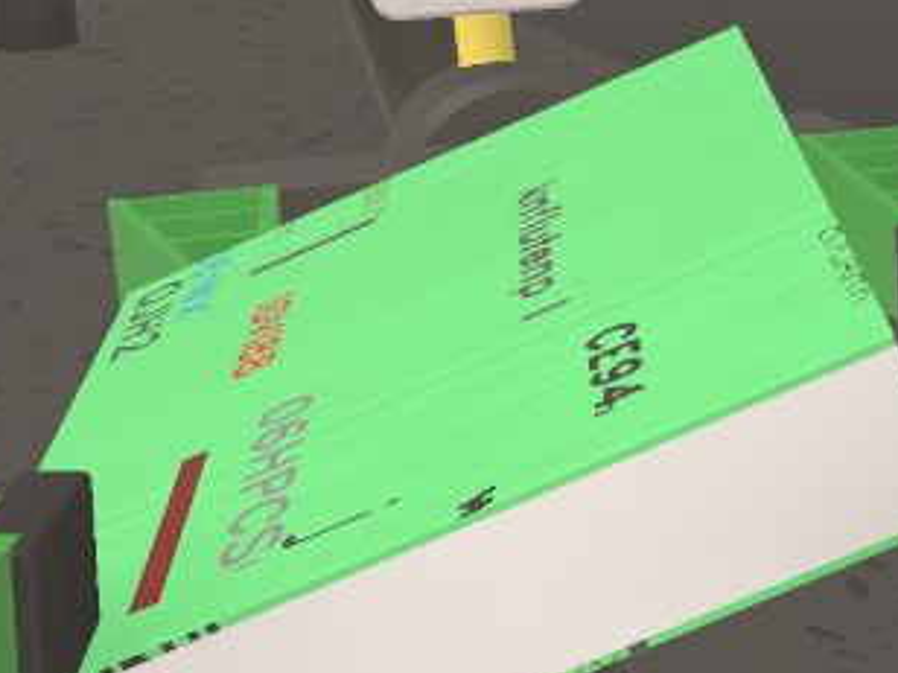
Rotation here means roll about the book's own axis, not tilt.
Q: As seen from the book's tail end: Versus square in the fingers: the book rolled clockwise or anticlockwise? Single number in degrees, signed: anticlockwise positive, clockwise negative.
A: 24
